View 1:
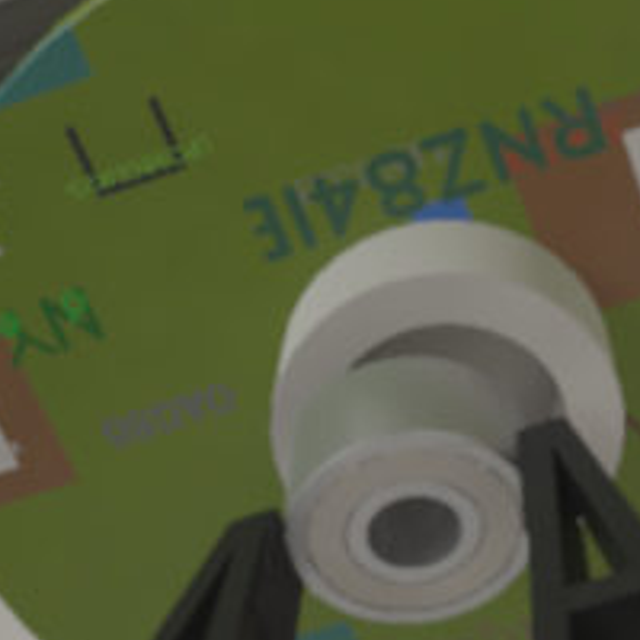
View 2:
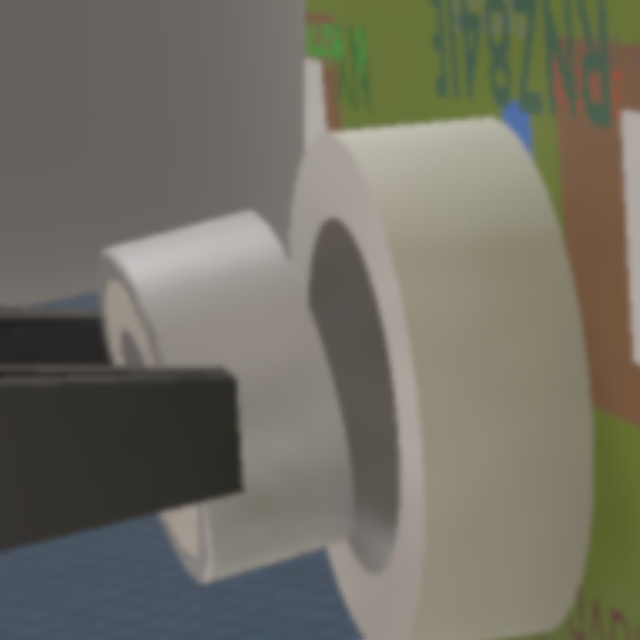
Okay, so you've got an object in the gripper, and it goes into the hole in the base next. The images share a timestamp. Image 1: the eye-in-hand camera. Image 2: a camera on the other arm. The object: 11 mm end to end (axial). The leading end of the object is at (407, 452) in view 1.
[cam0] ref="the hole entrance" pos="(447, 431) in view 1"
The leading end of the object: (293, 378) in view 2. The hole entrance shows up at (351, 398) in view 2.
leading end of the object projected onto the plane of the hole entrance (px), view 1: (407, 433)
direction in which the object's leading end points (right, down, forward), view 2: [0.92, -0.31, 0.23]
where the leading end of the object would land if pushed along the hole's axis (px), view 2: (336, 373)
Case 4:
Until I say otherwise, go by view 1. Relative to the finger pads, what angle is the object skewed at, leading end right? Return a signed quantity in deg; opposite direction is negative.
-2
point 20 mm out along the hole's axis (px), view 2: (80, 431)
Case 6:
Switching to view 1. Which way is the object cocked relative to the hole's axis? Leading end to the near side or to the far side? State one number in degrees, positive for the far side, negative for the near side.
-8
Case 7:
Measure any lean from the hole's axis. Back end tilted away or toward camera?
away
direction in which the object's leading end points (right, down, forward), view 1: [-0.09, -0.42, 0.90]
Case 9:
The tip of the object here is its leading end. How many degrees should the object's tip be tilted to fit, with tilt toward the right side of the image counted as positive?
5°
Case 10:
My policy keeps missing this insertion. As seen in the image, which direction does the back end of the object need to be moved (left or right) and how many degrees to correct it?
Left, 5 degrees
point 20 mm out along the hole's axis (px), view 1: (450, 557)
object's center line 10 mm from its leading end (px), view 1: (413, 524)
